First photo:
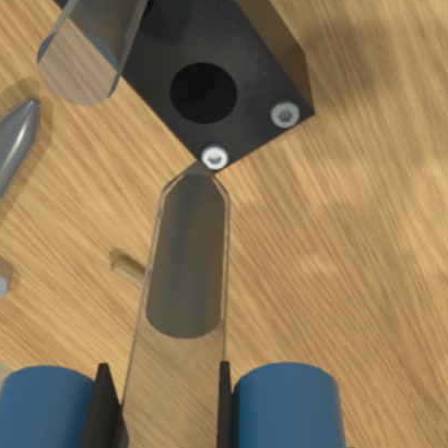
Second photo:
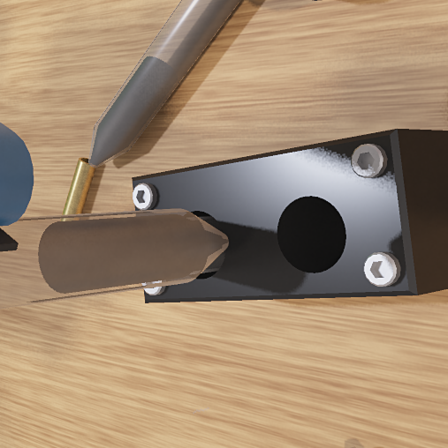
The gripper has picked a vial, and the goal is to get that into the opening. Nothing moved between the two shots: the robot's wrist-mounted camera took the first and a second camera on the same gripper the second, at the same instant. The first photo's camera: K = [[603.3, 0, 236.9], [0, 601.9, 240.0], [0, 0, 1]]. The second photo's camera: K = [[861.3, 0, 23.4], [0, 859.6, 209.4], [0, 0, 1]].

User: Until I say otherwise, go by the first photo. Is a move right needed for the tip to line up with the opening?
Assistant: no
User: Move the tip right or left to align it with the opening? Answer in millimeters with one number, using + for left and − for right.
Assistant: +1
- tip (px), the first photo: (199, 167)
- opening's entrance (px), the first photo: (203, 94)
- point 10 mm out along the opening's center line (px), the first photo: (201, 115)
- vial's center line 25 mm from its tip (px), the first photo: (190, 249)
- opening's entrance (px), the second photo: (310, 234)
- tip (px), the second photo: (221, 241)
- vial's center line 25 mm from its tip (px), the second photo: (127, 251)
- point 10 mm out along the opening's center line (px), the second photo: (282, 237)
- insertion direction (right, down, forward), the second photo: [0.77, -0.04, 0.63]
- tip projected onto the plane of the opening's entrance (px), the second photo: (313, 232)
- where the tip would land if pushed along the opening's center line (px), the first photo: (206, 95)
